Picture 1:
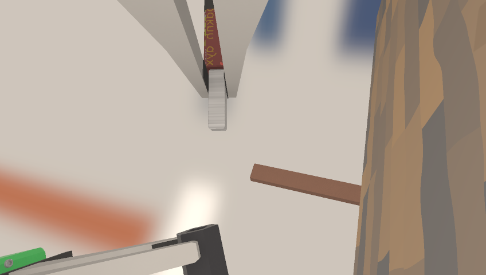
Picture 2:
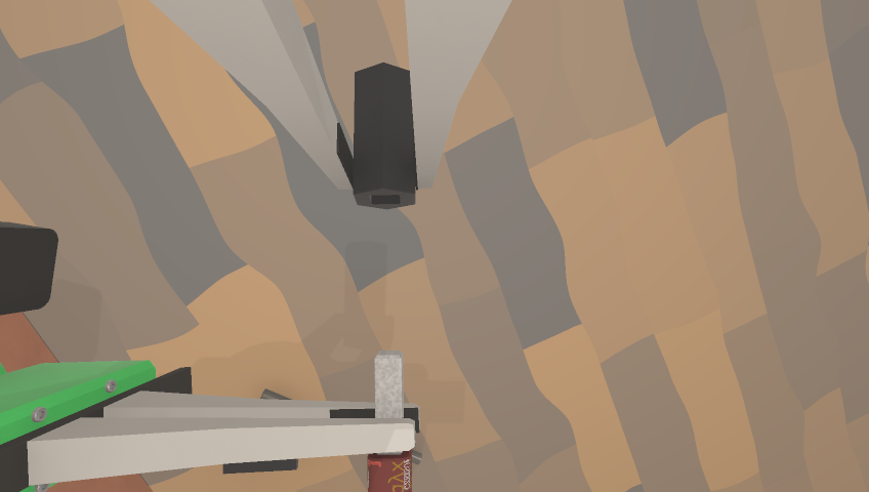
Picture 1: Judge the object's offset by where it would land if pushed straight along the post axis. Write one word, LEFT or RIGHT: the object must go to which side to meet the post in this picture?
RIGHT
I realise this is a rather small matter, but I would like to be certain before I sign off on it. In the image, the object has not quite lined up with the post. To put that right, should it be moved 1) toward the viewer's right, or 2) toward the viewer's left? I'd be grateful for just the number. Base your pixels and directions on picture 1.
1
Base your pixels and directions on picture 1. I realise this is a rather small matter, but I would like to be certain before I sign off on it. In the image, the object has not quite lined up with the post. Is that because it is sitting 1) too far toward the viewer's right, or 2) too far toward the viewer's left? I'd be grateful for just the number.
2
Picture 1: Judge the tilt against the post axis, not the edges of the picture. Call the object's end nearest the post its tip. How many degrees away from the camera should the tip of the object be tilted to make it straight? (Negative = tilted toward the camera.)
-3°
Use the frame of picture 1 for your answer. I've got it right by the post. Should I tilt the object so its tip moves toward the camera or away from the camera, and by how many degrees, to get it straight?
Tip toward the camera, 3°
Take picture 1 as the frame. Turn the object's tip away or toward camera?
toward
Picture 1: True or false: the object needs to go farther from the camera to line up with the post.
False
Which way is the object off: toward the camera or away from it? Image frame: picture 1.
Away from the camera, 2 mm.
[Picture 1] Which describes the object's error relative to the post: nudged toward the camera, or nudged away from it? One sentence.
It's nudged away from the camera.
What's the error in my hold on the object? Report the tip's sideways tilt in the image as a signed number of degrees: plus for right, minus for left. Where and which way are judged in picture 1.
-12°
